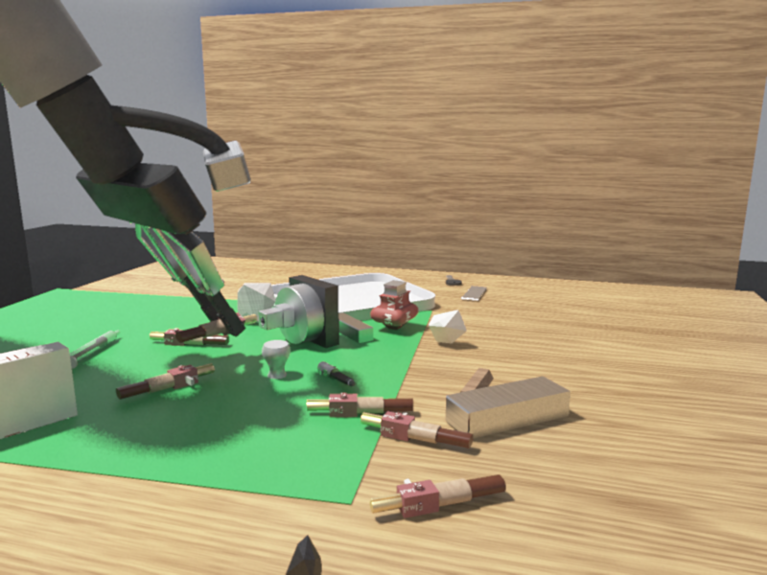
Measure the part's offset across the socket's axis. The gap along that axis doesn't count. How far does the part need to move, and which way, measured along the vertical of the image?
4.1 mm toward the bottom
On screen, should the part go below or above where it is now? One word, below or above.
below
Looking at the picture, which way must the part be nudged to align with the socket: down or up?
Down
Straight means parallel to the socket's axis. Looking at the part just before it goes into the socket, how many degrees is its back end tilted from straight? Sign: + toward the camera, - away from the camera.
+5°
